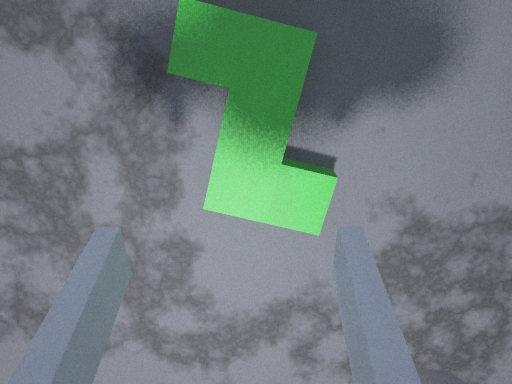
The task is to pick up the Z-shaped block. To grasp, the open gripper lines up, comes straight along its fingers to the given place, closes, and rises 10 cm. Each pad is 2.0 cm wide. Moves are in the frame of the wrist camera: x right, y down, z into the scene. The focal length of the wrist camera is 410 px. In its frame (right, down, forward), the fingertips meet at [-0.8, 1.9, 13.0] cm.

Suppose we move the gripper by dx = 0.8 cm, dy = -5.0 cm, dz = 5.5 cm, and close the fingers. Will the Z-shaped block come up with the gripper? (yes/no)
yes

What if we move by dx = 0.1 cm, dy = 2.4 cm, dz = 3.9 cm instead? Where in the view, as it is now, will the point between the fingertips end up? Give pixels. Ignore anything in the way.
[237, 295]

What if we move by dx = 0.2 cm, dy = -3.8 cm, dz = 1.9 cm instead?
[238, 140]

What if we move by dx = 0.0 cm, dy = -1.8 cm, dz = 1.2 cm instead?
[232, 193]

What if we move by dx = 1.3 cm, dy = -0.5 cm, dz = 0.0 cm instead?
[271, 234]
